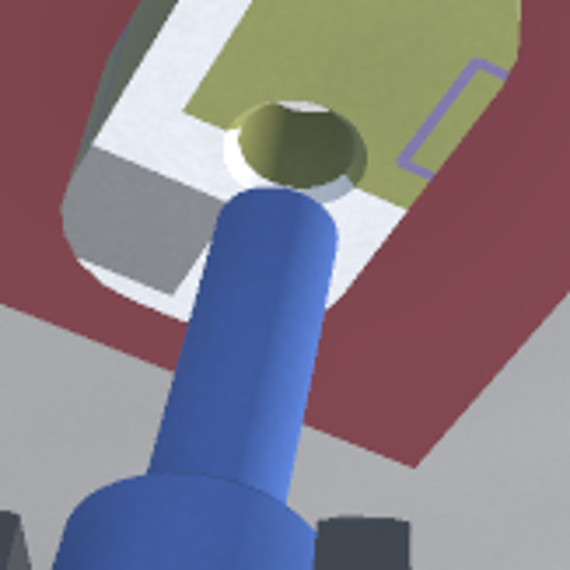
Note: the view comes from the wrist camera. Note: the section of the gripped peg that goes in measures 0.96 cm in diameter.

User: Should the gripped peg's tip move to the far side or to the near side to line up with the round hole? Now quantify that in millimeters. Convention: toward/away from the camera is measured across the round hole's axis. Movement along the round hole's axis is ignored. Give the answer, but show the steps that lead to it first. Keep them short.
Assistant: Tip at [277, 232], round hole at [295, 154]
Gap along the axis ≈ 12.3 mm
Pushed straight in, it lands at [295, 127]
Its miss has a component of 26.4 px to the near side
Scale that way ≈ 8.83 px/mm
Offset = 26.4 / 8.83 = 3.0 mm
So: 3.0 mm to the far side
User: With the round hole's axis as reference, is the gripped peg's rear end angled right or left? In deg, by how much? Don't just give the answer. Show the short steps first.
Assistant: Tip at [277, 232]
30 mm back along its center line: [200, 555]
If it were straight, that would be at [221, 560]
The difference has a component of 21.4 px left
At about 15.4 px/mm, that's 21.4 / 15.4 = 1.4 mm
Its rear end leans asin(1.4 / 30) = 3° that way, so its tip points right
So: 3° left
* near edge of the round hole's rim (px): [302, 110]
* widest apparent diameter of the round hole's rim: 118 px
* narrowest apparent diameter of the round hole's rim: 87 px
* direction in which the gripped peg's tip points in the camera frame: [0.10, -0.57, 0.81]
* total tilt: 3°
